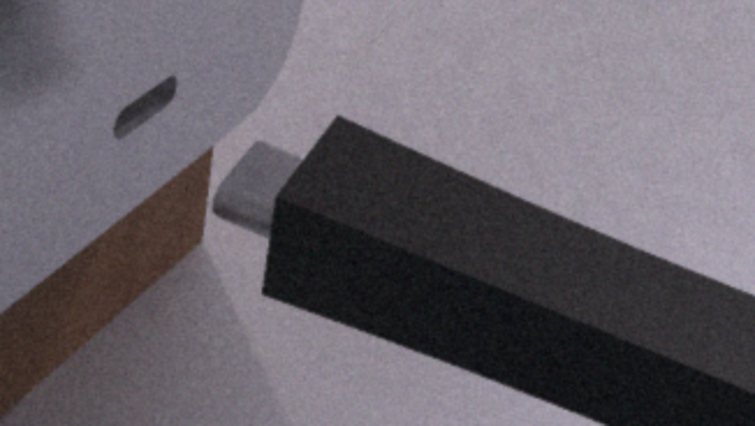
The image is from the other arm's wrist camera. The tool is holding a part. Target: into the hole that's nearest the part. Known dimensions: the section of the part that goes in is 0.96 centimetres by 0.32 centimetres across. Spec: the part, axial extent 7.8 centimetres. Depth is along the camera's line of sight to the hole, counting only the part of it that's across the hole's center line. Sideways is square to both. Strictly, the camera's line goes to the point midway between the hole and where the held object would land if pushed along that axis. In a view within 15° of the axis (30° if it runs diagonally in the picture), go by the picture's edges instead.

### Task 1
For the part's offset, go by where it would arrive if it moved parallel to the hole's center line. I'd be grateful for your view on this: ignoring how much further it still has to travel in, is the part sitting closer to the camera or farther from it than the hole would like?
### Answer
closer
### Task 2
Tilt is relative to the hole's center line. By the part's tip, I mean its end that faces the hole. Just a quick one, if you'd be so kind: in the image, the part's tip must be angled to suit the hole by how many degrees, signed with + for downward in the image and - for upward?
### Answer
-5°
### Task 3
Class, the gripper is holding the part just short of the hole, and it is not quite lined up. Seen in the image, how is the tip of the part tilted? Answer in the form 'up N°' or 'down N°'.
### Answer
down 5°
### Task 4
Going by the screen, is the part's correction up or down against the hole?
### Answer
The correction is up on the screen.
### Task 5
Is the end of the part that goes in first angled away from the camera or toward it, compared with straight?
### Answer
toward
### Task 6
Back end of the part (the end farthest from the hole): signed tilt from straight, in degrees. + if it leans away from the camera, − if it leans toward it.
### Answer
6°
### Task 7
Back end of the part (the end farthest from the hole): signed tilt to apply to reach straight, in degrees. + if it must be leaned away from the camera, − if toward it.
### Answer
-6°
